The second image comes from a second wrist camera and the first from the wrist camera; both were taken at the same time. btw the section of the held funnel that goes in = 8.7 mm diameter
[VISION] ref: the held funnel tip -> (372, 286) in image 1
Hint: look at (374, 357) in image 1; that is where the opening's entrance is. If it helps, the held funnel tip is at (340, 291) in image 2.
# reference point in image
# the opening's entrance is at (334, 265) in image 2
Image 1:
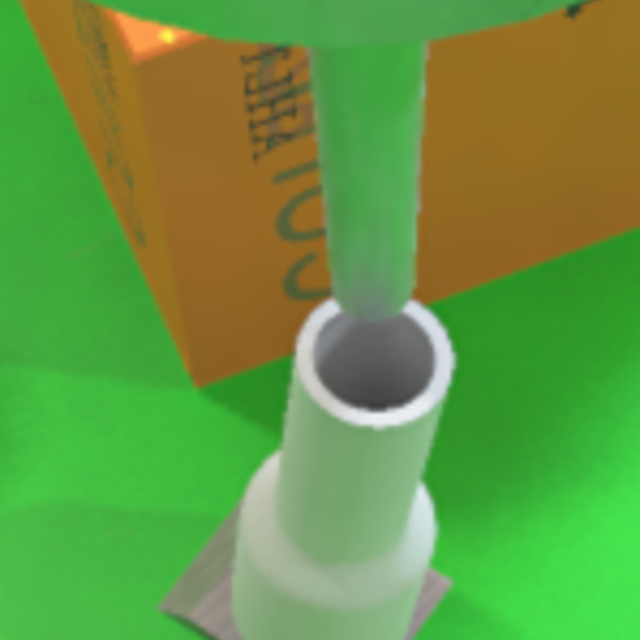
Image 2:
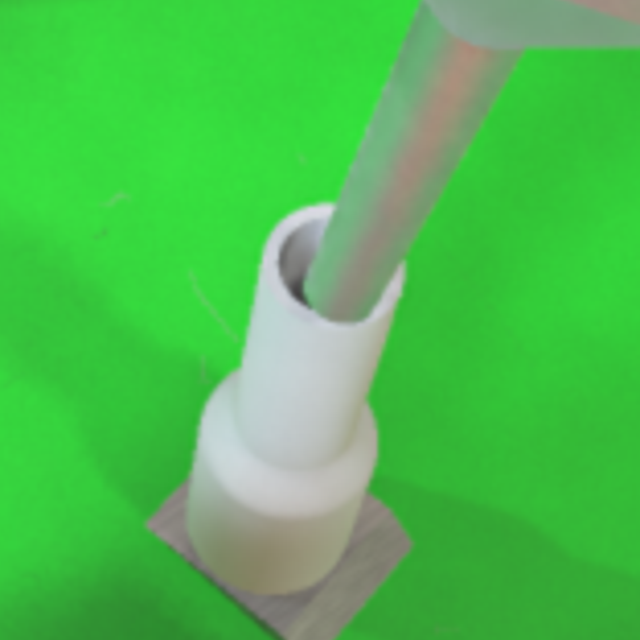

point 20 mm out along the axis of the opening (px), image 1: (399, 241)
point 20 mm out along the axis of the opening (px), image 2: (365, 147)
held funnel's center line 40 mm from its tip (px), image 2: (471, 27)
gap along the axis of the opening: 3.9 mm
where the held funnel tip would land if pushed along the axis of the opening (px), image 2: (335, 312)
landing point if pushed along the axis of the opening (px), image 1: (367, 307)
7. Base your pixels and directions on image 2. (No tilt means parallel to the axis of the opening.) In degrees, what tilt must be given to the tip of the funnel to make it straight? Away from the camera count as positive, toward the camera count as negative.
+2°
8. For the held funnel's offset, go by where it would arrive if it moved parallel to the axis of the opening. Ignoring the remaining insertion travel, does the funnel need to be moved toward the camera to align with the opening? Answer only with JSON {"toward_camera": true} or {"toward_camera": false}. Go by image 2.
{"toward_camera": false}
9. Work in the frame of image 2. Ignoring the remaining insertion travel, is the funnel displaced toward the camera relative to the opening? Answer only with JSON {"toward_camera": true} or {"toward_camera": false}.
{"toward_camera": true}
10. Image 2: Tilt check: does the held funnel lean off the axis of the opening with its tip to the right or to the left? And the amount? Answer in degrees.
left, 6 deg
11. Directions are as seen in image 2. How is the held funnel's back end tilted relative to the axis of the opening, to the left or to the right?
right
